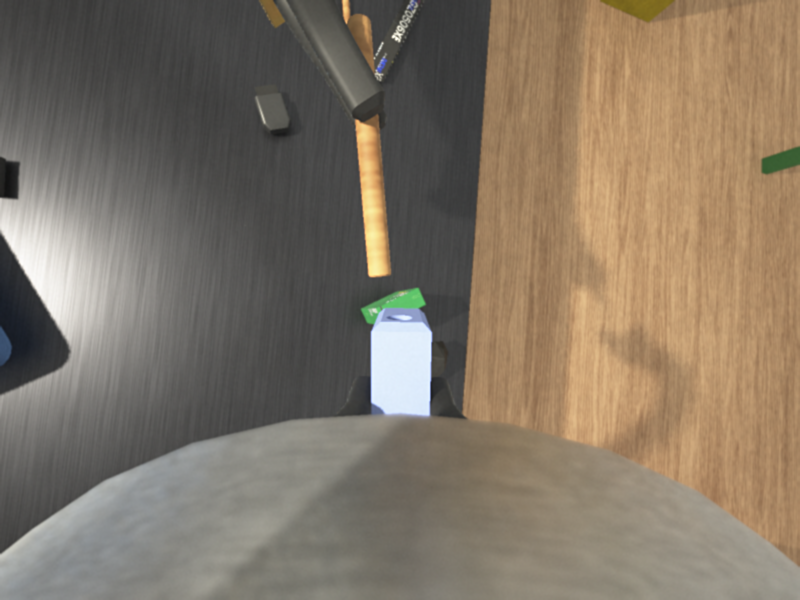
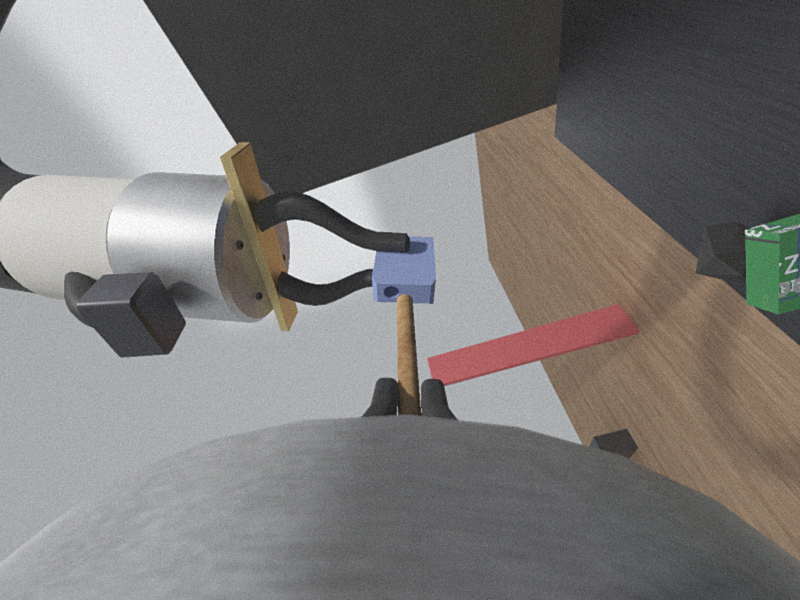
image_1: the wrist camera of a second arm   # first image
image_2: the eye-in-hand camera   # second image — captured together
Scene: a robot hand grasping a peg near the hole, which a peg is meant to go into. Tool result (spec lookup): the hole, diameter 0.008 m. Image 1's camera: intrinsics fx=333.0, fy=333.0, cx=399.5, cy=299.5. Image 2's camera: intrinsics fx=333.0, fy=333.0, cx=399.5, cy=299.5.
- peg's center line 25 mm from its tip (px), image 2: (406, 338)
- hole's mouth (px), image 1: (399, 317)
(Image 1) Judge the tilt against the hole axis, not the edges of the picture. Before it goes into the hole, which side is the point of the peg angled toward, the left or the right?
It's angled toward the right.
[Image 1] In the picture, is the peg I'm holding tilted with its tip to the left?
No
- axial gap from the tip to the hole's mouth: 12 mm
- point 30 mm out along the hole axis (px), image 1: (400, 217)
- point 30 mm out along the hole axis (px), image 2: (387, 339)
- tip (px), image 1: (380, 276)
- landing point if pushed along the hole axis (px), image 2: (405, 282)
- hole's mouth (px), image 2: (391, 292)
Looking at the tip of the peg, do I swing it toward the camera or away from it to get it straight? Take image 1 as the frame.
Away
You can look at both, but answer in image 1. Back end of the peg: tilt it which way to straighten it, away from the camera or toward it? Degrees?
Toward the camera, 3°
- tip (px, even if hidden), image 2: (404, 300)
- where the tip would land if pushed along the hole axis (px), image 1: (379, 313)
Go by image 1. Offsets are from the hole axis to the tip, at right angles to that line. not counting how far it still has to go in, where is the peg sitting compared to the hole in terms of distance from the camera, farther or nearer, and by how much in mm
farther, 7 mm
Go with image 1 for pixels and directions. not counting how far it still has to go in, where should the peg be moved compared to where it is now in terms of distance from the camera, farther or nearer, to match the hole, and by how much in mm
nearer, 7 mm
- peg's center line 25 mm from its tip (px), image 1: (373, 197)
